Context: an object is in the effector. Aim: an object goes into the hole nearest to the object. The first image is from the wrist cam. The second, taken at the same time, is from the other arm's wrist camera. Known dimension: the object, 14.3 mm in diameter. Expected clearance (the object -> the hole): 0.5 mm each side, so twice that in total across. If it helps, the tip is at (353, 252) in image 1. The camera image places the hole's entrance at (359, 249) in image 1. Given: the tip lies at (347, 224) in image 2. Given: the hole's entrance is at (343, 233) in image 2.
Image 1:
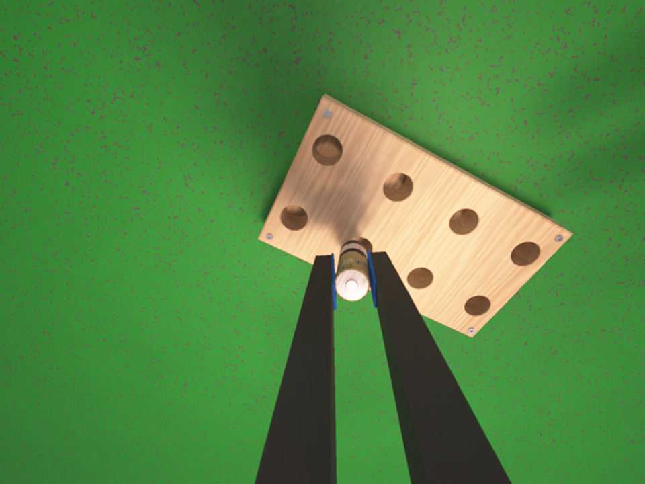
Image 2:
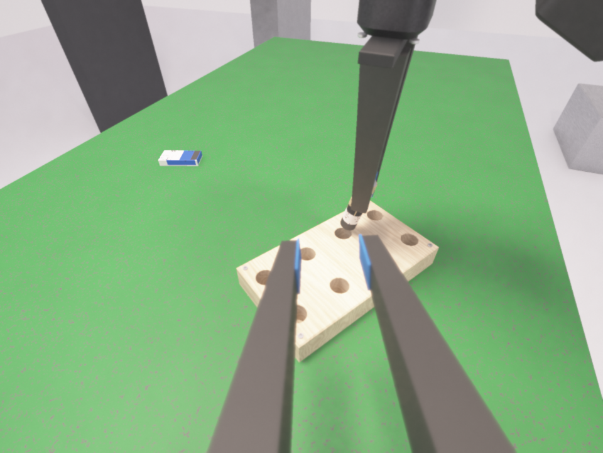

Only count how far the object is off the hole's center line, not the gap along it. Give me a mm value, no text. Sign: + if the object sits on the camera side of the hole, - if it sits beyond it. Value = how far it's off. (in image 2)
-3

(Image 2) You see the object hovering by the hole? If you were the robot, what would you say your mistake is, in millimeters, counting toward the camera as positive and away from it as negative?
-3 mm

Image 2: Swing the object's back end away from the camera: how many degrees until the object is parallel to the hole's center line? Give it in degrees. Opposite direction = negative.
+2

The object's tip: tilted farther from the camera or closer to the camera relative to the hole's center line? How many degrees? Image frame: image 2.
2 deg farther

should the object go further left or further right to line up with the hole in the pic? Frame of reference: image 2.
further left

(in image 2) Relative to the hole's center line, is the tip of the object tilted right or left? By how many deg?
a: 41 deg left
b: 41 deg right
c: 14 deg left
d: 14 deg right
c

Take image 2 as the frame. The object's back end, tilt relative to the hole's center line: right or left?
Right
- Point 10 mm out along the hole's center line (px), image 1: (359, 258)
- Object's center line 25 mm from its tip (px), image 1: (352, 266)
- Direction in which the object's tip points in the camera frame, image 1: [0.10, -0.23, 0.97]
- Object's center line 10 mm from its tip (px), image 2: (351, 216)
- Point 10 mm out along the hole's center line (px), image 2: (344, 224)
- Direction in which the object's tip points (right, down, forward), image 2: [-0.23, 0.66, 0.71]
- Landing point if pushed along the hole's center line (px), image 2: (346, 231)
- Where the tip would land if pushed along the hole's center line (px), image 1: (353, 245)
